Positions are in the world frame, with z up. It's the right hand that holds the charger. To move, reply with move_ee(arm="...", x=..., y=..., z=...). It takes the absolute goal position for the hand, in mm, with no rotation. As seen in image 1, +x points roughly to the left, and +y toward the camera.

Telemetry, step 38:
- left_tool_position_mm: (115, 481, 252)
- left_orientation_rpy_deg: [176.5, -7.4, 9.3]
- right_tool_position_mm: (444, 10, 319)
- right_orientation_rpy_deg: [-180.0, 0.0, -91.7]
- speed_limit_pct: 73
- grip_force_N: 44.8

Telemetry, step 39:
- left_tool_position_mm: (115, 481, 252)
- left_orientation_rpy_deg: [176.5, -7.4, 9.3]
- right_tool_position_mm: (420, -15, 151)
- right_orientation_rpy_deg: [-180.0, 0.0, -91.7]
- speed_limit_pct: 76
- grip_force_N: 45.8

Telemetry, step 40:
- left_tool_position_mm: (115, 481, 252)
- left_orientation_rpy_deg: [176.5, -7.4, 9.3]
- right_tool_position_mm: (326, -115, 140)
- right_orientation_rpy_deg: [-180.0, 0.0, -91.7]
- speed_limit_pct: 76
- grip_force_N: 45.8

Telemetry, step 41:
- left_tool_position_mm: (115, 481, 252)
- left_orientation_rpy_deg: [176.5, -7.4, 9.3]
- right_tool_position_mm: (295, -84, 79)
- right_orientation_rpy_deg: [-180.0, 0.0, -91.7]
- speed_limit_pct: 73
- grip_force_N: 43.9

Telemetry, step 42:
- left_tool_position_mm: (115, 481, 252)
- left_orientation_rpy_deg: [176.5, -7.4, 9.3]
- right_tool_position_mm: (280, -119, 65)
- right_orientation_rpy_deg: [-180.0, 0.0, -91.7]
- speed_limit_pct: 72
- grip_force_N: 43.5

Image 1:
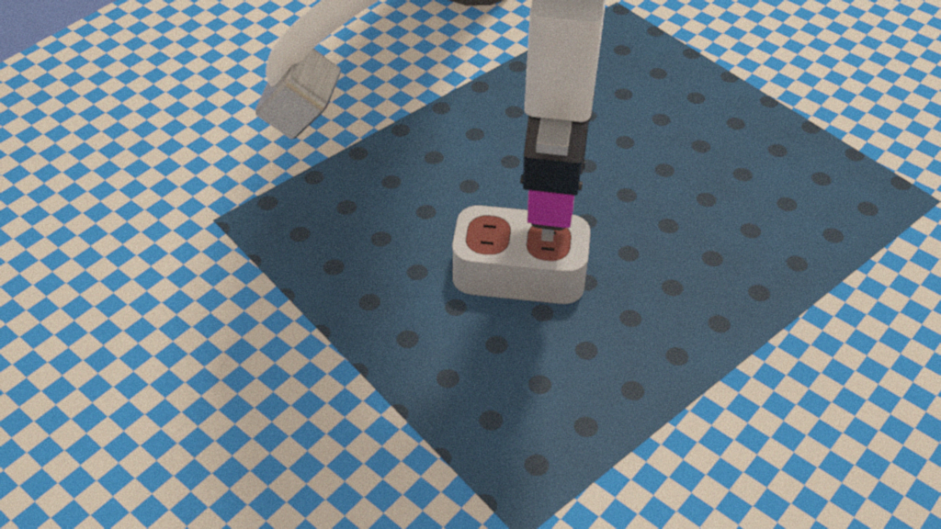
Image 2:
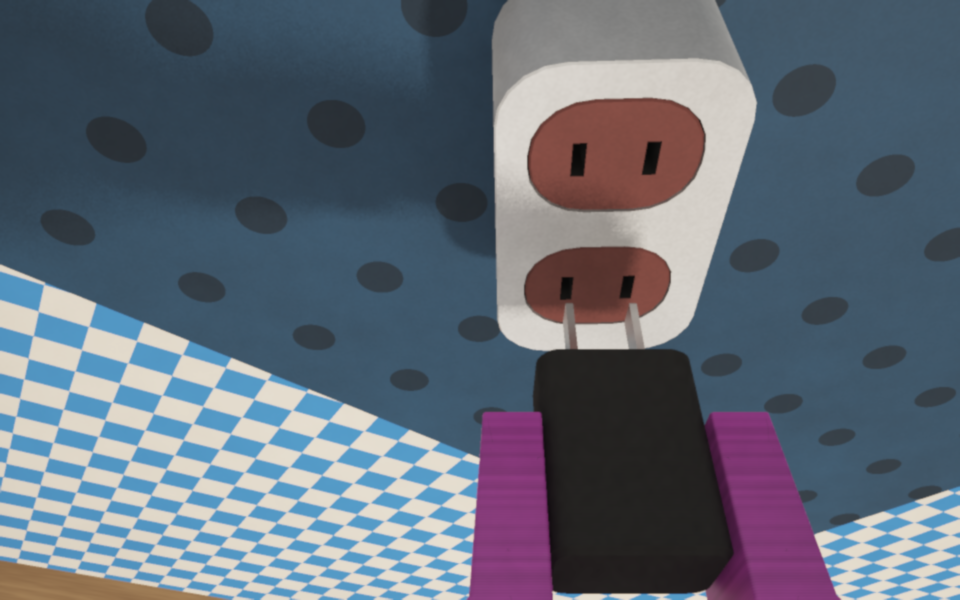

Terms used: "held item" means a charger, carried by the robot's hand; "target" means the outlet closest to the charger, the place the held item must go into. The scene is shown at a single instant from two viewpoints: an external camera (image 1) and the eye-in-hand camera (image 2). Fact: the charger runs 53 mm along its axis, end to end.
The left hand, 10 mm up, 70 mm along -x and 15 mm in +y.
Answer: move_ee(arm="left", x=45, y=496, z=262)
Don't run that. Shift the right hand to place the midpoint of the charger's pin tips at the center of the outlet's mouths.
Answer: move_ee(arm="right", x=279, y=-119, z=58)
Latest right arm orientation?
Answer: [-180.0, 0.0, -91.7]
